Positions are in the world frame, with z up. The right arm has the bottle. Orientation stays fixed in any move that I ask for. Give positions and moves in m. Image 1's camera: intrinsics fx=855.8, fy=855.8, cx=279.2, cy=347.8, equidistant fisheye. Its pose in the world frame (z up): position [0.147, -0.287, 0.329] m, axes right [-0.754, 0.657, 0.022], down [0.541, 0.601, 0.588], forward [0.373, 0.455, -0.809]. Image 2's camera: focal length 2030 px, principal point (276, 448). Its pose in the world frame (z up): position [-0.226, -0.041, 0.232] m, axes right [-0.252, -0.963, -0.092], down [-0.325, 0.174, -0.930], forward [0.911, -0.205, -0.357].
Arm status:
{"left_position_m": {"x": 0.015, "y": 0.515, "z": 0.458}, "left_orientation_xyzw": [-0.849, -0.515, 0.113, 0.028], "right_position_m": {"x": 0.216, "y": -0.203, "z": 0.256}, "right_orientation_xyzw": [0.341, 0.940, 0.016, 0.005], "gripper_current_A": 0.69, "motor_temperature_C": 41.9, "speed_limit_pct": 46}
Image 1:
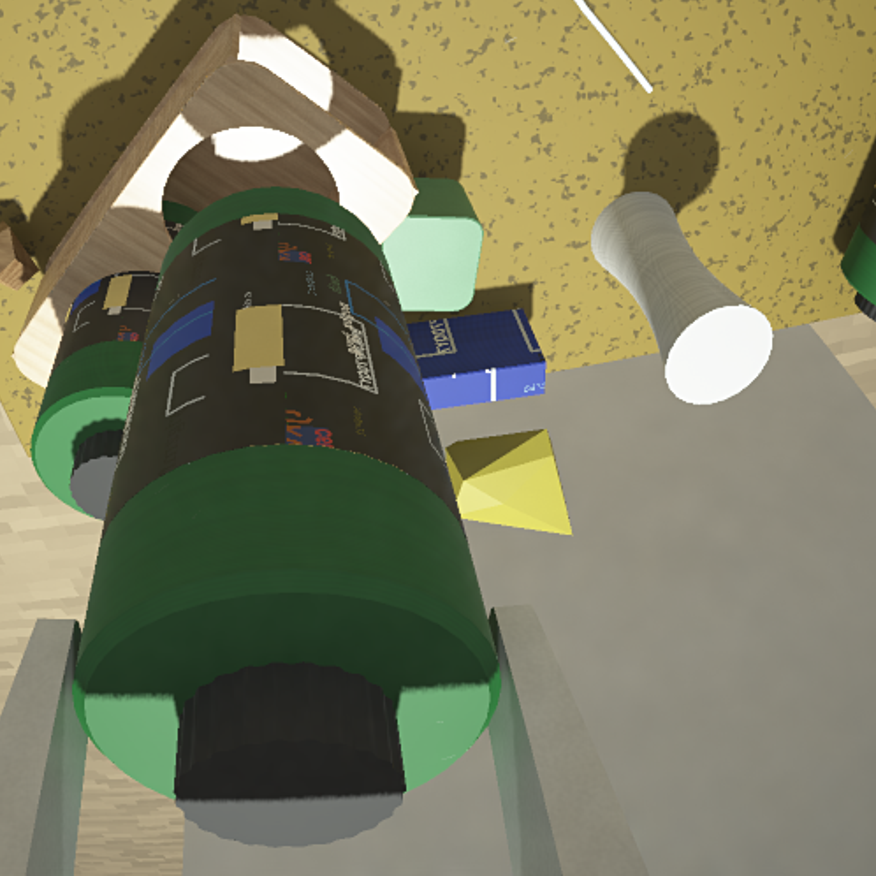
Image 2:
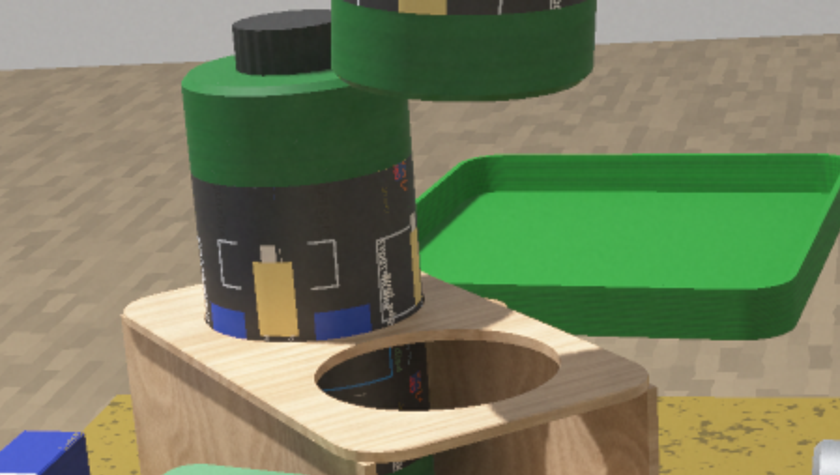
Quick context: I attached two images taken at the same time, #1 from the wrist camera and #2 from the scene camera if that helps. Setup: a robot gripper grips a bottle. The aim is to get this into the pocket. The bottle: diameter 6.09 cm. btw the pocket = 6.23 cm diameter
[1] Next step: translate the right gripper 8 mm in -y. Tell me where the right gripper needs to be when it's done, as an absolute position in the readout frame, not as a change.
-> {"x": 0.216, "y": -0.211, "z": 0.256}
